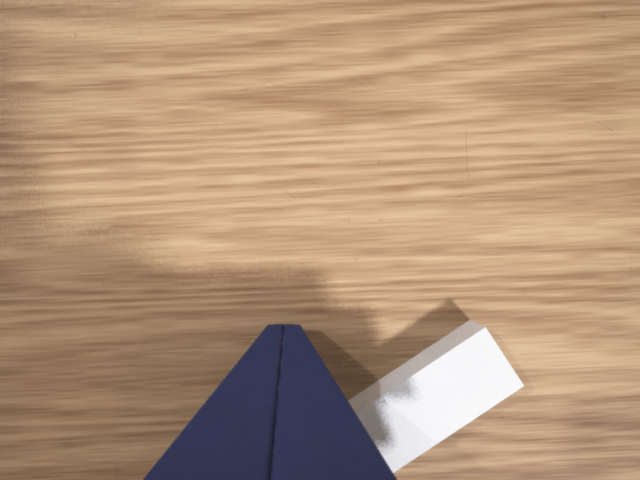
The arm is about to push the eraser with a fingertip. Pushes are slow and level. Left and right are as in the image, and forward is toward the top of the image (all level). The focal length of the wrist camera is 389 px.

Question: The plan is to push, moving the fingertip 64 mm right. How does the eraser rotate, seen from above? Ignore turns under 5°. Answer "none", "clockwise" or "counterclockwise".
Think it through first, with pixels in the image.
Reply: The push goes from (284, 329) to (483, 329).
In the image, it goes mostly right.
The center of mass is at (426, 397).
The push's line passes above the center of mass.
Pushing right, above the center of mass, turns it clockwise.
Answer: clockwise

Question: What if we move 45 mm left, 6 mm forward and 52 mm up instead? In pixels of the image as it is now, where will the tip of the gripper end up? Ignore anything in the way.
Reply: (18, 361)
